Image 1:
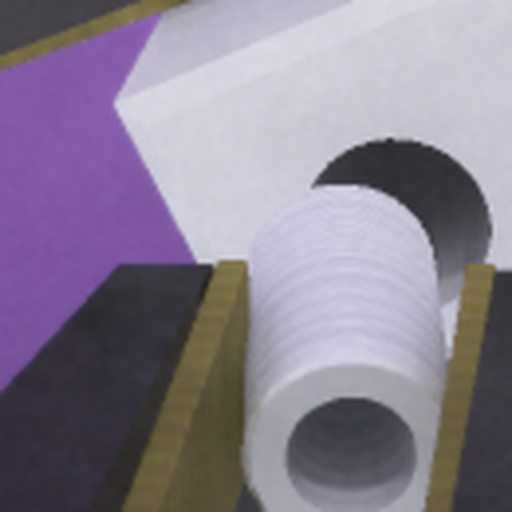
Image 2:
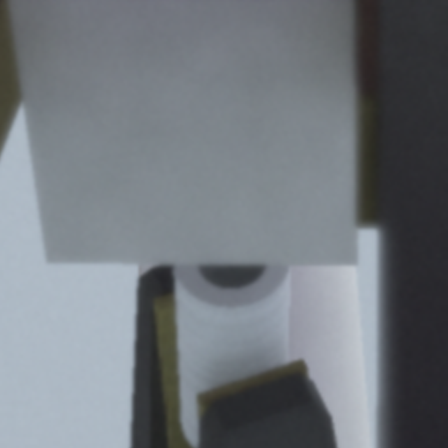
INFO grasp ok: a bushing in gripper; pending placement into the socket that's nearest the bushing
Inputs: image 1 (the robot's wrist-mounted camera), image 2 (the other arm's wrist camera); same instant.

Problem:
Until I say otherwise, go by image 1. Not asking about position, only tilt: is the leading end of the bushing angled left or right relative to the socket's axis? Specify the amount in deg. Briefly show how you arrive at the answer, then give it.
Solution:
Leading end at x=341, y=272
20 mm back along its center line: x=350, y=441
If it were straight, that would be at x=294, y=442
The difference has a component of 53.9 px right
At about 23.32 px/mm, that's 53.9 / 23.32 = 2.3 mm
Its tail end leans asin(2.3 / 20) = 7° that way, so its leading end points left
Answer: Left, 7°
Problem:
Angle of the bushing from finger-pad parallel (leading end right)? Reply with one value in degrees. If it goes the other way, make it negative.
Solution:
-7
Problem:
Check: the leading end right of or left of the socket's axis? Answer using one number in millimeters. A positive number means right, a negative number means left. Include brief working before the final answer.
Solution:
Leading end at x=341, y=272, socket at x=396, y=228
Gap along the axis ≈ 7.2 mm
Pushed straight in, it lands at x=355, y=221
Its miss has a component of 41.5 px left
Scale that way ≈ 19.47 px/mm
Offset = 41.5 / 19.47 = 2.1 mm
Answer: -2.1
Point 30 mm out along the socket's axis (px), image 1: x=337, y=478
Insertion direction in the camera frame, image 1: [0.00, -0.38, 0.93]
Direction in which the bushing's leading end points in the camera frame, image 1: [-0.12, -0.38, 0.92]
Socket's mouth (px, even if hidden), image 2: x=214, y=177
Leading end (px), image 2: x=232, y=260
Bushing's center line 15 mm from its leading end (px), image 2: x=233, y=372
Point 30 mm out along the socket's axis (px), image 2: x=233, y=432
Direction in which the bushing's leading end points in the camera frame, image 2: [0.05, -0.78, -0.62]
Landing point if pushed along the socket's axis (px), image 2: x=227, y=193
